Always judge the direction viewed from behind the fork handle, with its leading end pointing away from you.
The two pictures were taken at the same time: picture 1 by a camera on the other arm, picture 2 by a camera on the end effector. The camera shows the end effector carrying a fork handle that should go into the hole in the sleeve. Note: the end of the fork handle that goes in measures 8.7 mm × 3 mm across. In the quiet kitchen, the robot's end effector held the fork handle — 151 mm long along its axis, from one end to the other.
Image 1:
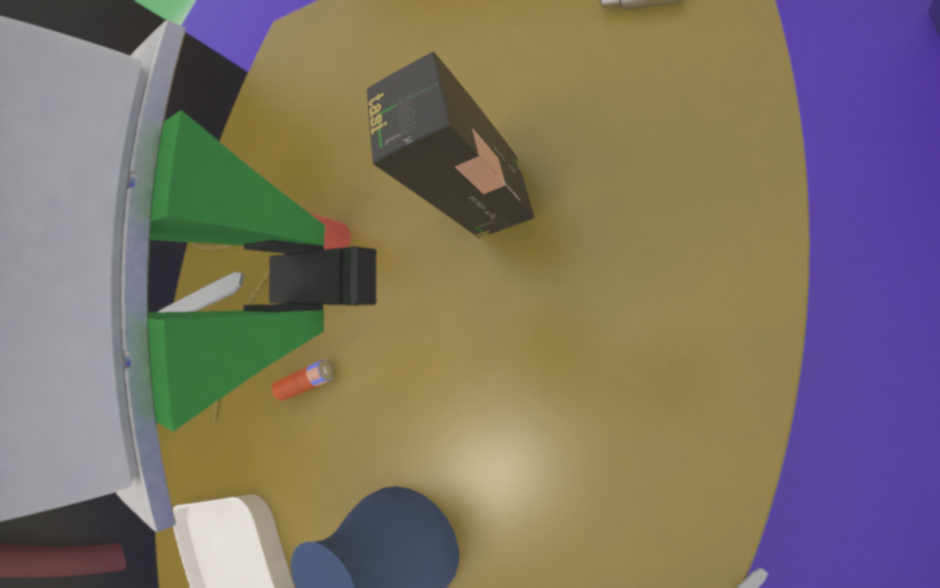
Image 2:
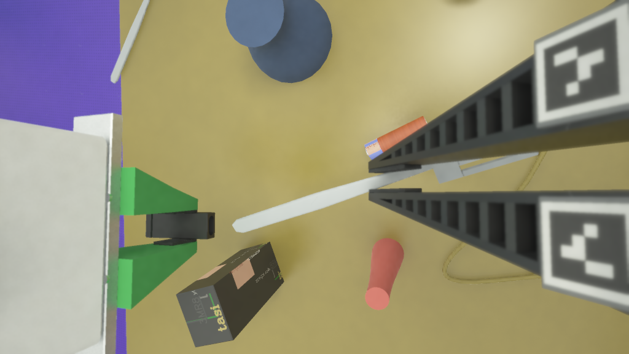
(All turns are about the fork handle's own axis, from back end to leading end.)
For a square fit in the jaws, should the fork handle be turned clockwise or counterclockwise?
Clockwise
